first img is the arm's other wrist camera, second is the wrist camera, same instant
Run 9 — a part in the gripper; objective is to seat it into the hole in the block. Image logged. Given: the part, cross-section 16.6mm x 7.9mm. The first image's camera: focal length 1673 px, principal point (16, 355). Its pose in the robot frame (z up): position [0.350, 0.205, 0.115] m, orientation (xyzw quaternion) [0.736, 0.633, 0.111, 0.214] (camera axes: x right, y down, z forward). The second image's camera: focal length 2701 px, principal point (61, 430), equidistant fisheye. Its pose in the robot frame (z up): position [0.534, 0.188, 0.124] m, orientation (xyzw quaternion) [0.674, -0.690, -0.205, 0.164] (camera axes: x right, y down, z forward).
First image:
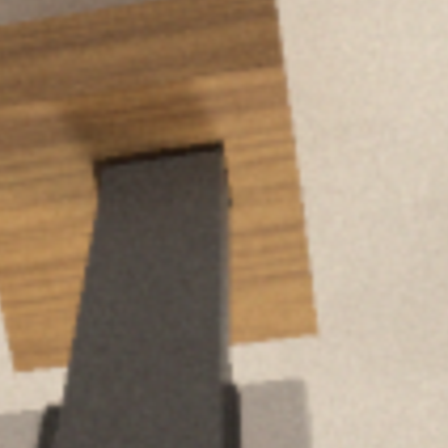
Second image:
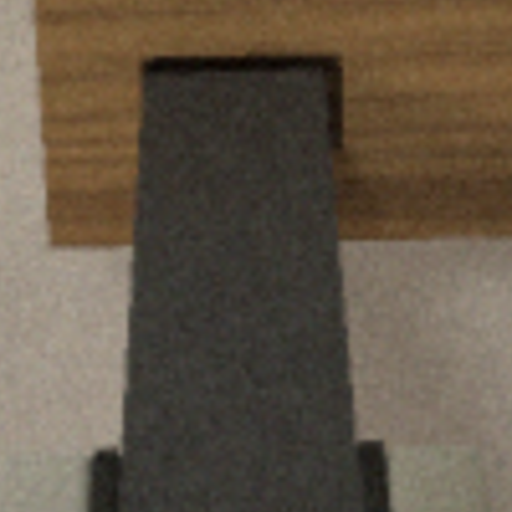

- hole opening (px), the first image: (161, 182)
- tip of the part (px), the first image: (166, 185)
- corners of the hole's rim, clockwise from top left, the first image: (90, 159), (222, 139), (232, 205), (102, 224)
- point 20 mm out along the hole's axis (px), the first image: (156, 238)
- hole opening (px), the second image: (242, 104)
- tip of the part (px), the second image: (233, 111)
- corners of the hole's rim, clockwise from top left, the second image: (139, 58), (341, 52), (342, 150), (144, 155)
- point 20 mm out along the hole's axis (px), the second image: (244, 196)
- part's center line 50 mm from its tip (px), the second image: (238, 377)
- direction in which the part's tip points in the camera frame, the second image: [0.05, -0.51, 0.86]
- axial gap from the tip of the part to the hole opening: 1 mm
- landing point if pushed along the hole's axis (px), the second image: (233, 105)
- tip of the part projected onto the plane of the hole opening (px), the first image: (167, 181)
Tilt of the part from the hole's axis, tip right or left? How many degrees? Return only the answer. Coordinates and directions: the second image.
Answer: 0°
